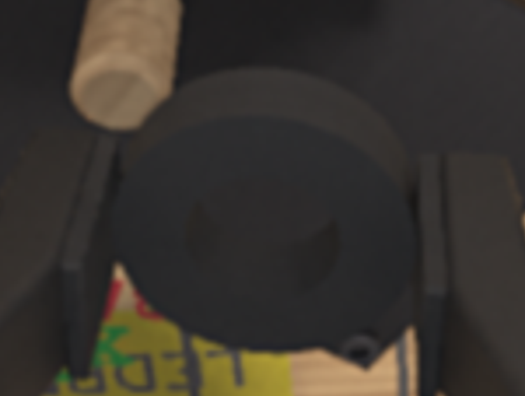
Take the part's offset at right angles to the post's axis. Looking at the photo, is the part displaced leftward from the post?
No
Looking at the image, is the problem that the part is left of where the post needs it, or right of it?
It's right of it.
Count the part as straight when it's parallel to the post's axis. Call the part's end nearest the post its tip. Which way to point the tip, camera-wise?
Toward the camera.
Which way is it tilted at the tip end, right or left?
right
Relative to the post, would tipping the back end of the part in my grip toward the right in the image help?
Yes
